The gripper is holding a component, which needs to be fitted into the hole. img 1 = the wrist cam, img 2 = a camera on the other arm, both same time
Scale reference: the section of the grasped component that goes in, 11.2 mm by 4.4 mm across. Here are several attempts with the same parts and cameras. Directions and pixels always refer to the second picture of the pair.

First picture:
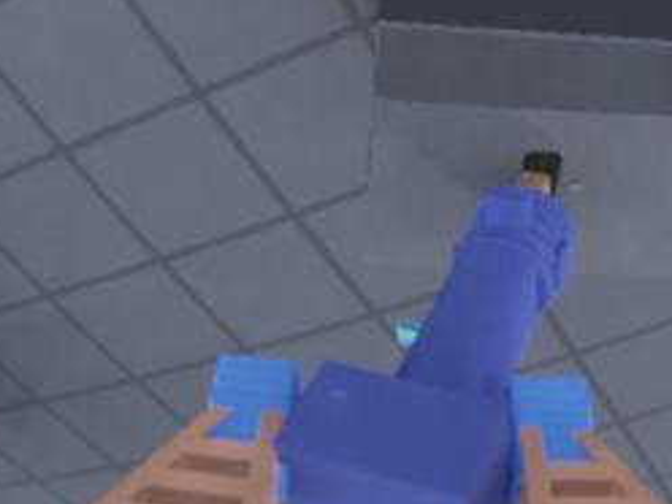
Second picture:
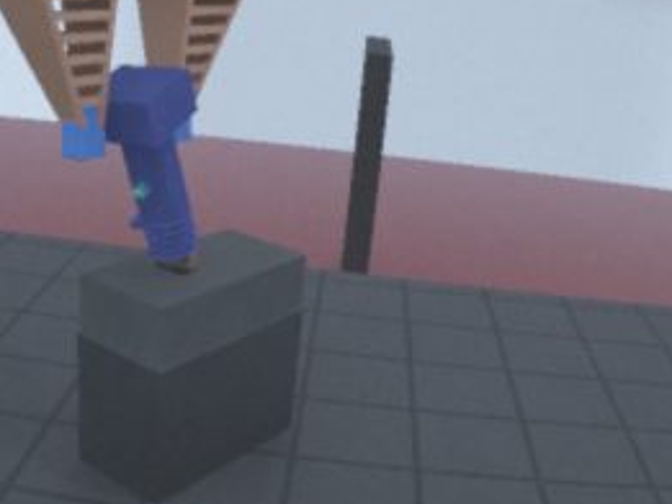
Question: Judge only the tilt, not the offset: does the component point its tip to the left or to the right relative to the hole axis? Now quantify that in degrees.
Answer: Right, 14.6°

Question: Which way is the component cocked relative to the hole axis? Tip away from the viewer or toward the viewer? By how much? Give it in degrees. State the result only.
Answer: Away, 14.9°

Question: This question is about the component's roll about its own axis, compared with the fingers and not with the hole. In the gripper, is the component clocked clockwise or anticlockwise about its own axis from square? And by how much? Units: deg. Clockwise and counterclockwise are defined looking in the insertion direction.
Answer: Anticlockwise, 10.7°

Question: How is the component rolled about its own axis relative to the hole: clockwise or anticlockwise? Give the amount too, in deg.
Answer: Anticlockwise, 10.9°

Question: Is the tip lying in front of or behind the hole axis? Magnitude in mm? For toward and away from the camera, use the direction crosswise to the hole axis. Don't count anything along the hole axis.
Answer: In front, 1.2 mm

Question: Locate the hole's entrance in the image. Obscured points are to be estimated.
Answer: (174, 267)

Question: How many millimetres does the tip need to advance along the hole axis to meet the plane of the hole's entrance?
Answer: 2.1 mm

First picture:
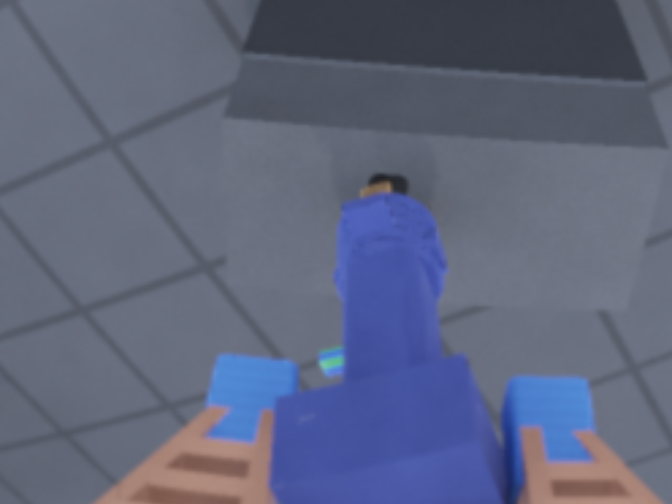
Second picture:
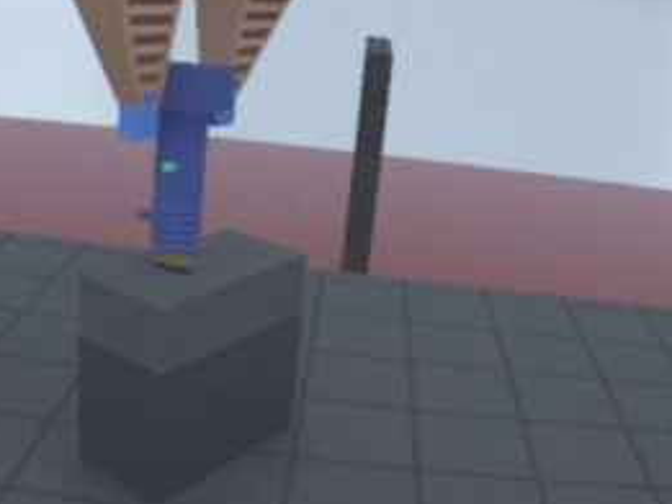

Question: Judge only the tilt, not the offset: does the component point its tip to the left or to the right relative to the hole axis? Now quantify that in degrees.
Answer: Left, 0.5°

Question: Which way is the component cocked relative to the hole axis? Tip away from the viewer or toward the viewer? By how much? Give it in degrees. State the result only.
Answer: Toward, 5.0°

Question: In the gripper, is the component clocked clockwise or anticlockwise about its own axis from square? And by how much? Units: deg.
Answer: Anticlockwise, 21.3°

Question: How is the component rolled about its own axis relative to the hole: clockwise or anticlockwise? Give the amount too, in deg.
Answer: Anticlockwise, 21.2°

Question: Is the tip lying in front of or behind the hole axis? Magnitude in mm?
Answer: Behind, 0.1 mm

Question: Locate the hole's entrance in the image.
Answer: (174, 267)

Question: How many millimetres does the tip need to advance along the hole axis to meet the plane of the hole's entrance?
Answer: 1.4 mm
